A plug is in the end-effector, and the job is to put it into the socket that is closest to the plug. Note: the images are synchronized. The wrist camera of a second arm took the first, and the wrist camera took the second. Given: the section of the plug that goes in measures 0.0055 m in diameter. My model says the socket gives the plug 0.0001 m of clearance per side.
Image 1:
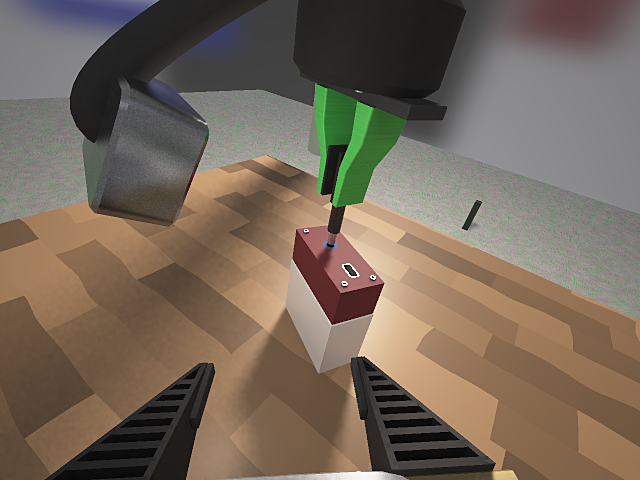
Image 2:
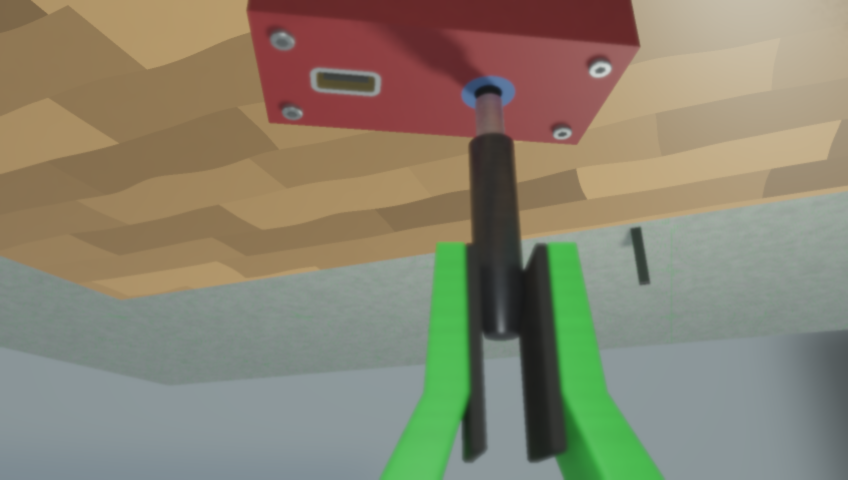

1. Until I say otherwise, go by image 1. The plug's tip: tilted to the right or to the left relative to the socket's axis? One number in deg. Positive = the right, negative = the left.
0
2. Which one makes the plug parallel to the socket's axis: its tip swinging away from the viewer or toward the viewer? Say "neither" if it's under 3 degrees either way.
neither
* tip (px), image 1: [330, 243]
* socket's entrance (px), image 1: [330, 245]
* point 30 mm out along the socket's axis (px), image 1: [338, 207]
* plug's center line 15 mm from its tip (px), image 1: [334, 225]
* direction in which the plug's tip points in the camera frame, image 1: [-0.15, 0.80, 0.59]
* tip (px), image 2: [488, 99]
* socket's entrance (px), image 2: [488, 93]
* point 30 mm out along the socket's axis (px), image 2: [495, 228]
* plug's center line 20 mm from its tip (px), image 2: [493, 186]
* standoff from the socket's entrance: 0.15 cm
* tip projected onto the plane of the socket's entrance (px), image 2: [488, 93]
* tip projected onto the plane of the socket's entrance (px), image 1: [330, 245]
